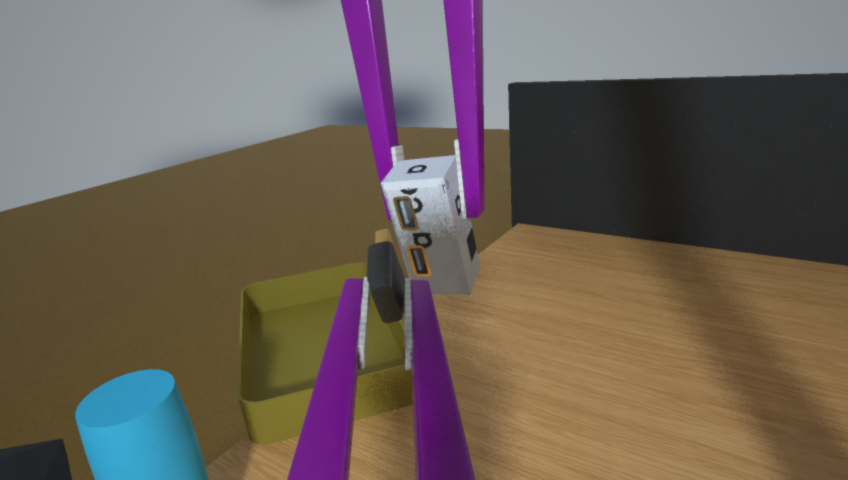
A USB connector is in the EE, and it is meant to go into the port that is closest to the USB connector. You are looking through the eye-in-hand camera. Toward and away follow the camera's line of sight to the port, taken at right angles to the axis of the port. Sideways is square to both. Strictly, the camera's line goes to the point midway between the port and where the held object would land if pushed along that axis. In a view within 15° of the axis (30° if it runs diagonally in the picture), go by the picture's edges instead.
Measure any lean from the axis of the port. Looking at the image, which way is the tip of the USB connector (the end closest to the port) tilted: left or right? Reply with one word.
left
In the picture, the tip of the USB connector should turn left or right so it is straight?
right
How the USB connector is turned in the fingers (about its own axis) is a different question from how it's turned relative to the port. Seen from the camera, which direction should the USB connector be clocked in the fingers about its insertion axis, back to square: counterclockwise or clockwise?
clockwise
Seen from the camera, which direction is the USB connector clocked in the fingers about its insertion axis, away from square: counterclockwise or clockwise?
counterclockwise
